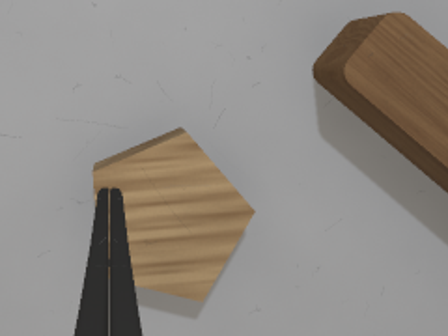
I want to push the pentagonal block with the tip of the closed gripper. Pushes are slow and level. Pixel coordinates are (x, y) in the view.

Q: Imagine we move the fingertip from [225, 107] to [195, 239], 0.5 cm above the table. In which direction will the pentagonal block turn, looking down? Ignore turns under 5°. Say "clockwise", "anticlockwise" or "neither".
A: clockwise
